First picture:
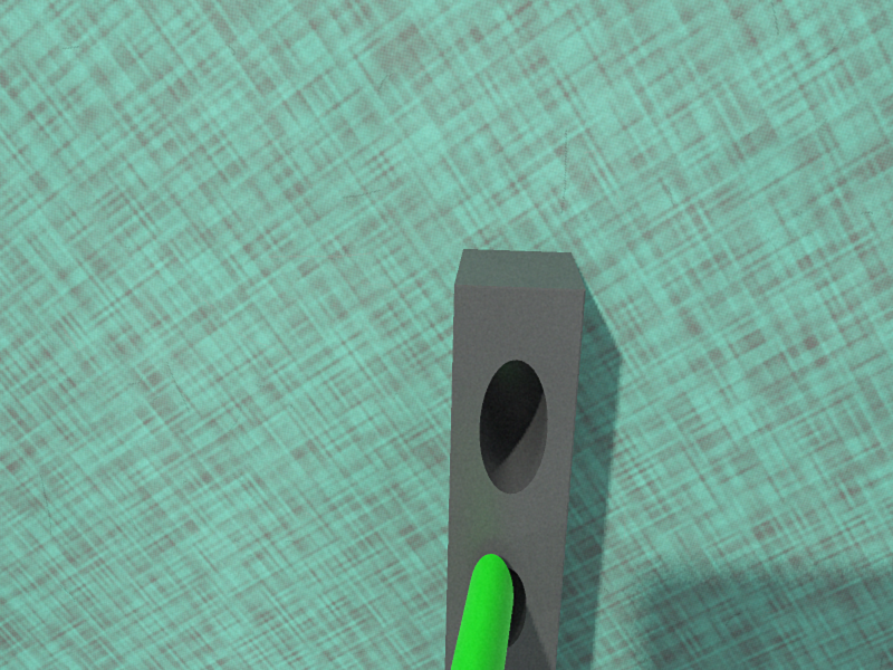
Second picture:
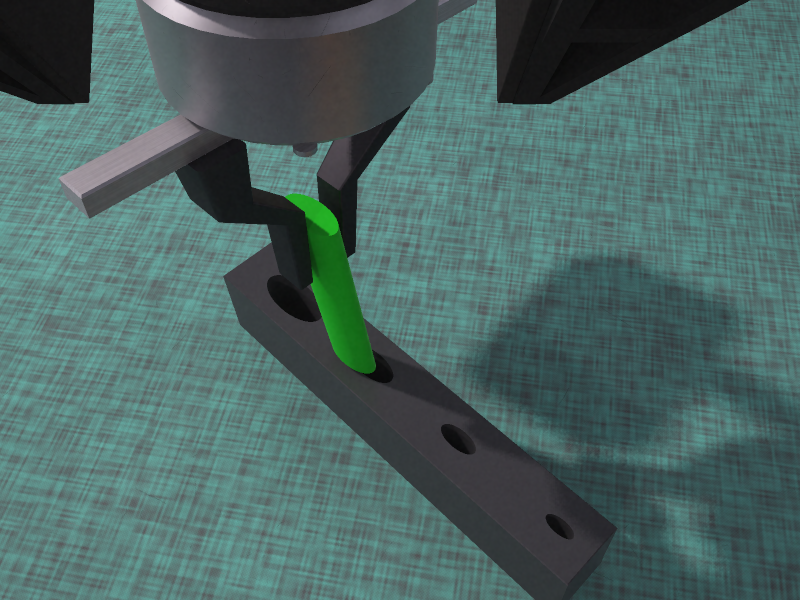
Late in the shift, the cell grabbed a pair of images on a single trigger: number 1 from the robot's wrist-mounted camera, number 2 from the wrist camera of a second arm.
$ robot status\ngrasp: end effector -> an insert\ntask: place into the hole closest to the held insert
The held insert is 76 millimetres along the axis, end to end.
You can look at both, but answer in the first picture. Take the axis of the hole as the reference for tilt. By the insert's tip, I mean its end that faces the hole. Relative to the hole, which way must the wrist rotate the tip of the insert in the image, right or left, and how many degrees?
Left, 5 degrees
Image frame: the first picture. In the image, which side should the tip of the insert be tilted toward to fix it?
Left
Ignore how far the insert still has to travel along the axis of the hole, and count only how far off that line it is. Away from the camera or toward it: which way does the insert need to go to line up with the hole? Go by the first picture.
away
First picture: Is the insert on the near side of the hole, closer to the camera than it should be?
Yes
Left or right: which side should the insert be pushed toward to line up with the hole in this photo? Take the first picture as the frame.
right
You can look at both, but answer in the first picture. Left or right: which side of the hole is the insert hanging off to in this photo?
left
